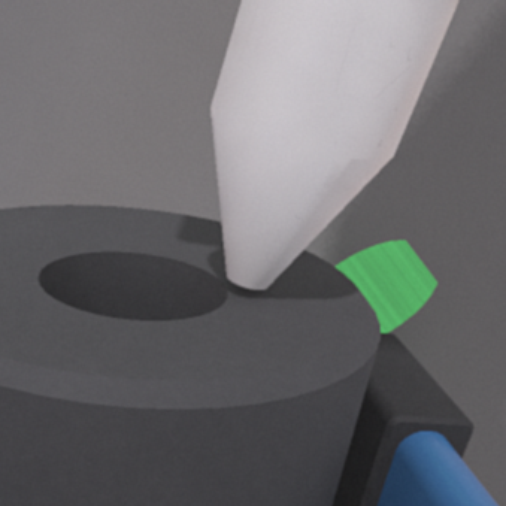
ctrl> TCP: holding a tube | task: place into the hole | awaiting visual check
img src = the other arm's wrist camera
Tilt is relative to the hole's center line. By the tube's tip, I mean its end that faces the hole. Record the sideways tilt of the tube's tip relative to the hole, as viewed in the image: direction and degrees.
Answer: Left, 8°

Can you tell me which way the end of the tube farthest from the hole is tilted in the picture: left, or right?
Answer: Right

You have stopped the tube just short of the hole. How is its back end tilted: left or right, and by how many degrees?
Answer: Right, 8°

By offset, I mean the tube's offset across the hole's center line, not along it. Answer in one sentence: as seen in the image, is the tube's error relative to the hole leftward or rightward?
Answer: Its error is rightward.

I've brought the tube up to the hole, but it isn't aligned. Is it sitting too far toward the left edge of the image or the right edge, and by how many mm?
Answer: The right edge, 12.7 mm

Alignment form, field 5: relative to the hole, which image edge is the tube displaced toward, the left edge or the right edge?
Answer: Right edge
